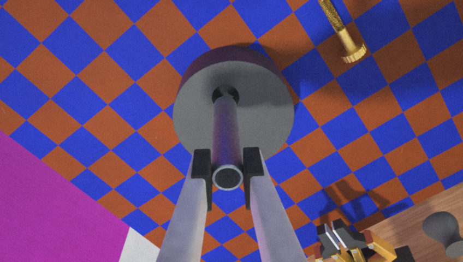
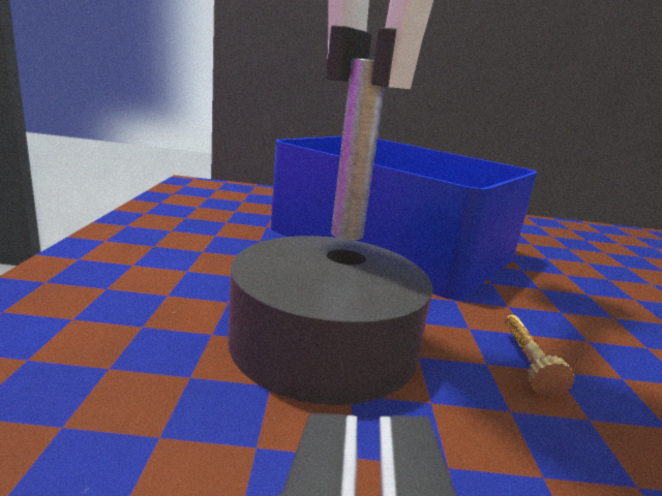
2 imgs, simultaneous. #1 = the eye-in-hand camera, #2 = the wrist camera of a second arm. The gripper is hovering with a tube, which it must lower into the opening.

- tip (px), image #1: [225, 106]
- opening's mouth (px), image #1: [225, 97]
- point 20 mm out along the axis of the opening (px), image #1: [225, 109]
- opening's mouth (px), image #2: [346, 256]
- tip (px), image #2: [347, 234]
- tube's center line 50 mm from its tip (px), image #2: [360, 136]
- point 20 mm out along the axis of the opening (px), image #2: [351, 220]
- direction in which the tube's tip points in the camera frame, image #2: [-0.11, 0.93, 0.35]
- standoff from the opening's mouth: 12.7 mm
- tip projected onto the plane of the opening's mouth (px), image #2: [344, 257]
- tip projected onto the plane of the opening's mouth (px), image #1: [224, 99]

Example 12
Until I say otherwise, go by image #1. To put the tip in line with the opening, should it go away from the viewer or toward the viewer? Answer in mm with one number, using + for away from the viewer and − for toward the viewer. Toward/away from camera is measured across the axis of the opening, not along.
-1.1

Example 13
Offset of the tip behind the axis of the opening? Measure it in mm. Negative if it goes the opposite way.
1.1
